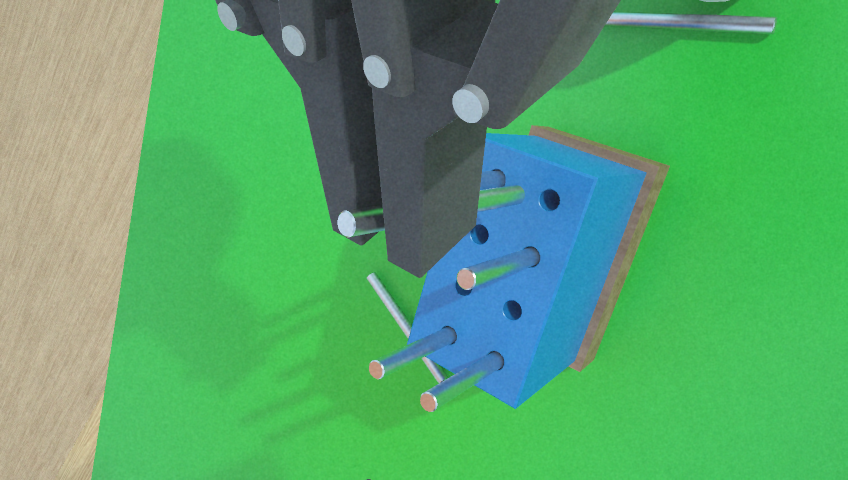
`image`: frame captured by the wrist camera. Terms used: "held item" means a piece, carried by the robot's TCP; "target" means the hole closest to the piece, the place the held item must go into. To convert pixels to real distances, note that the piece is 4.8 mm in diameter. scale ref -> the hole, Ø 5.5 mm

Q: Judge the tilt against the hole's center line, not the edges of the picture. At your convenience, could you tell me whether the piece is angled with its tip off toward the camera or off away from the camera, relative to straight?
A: Toward
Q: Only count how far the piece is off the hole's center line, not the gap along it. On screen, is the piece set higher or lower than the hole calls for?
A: higher
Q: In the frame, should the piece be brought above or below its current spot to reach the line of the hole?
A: Below
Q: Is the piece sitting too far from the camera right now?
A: Yes
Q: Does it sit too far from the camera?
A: Yes.
